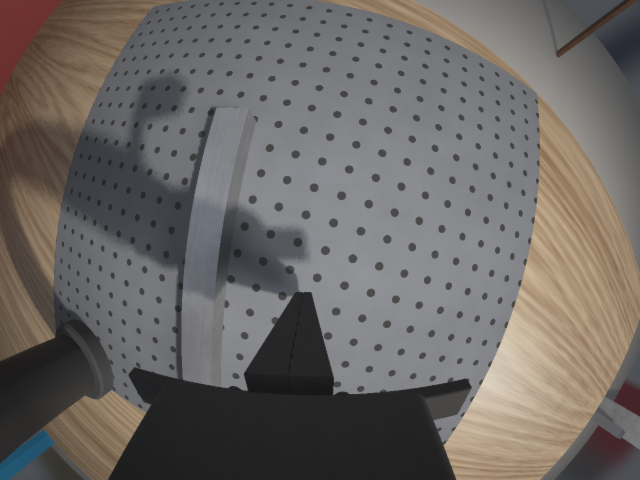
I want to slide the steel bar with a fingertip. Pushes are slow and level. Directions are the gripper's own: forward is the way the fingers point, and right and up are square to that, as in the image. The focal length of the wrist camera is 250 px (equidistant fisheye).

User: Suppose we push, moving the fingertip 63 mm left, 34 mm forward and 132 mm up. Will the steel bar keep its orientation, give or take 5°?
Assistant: No
